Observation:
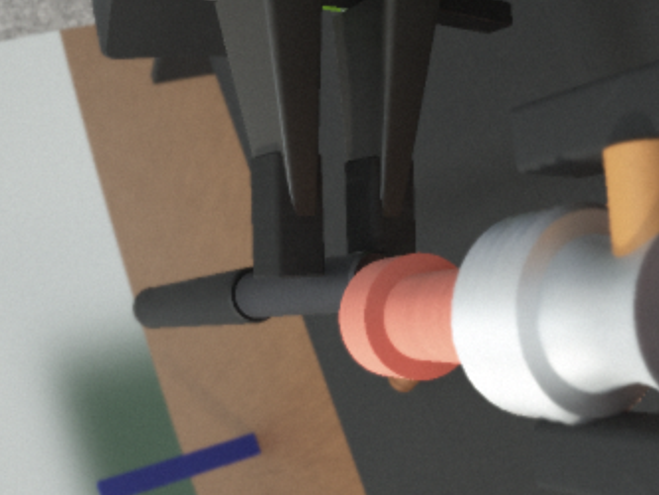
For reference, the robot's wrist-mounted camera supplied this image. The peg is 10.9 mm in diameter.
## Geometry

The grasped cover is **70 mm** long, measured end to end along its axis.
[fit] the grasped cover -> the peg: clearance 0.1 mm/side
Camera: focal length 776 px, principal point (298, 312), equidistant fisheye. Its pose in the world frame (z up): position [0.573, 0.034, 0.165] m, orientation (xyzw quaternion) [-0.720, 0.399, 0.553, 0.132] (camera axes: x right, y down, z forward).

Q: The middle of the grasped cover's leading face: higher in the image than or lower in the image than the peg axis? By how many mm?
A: 6.8 mm lower
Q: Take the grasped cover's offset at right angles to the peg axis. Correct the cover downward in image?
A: No
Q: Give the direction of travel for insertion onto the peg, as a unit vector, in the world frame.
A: [-0.67, 0.74, 0.11]
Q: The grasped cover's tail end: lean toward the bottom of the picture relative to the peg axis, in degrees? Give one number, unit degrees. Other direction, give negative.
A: 0
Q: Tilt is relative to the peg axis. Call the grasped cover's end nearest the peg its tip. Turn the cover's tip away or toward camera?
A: toward
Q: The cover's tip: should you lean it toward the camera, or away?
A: toward
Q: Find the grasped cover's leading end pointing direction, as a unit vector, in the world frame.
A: [-0.69, 0.72, -0.06]
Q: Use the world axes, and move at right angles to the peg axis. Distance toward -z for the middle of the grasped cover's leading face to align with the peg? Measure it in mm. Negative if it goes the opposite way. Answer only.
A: 1.3
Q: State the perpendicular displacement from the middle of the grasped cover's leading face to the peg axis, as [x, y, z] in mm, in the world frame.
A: [4.8, 4.6, -1.3]
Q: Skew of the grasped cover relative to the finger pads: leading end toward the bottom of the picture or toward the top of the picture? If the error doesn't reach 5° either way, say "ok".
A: ok
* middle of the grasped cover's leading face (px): (393, 317)
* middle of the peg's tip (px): (376, 279)
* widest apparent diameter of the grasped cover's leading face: 117 px
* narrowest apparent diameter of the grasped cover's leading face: 106 px
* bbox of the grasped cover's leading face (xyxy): [339, 258, 445, 375]
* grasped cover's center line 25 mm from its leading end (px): (466, 315)
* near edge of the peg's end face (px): (354, 281)
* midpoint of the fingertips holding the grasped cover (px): (560, 295)
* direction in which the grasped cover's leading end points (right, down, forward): [-0.30, 0.01, 0.95]
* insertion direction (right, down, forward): [-0.46, 0.03, 0.89]
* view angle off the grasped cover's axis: 25°
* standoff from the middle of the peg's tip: 4.6 mm
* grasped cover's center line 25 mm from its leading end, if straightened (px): (490, 312)
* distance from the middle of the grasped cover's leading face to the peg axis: 6.8 mm
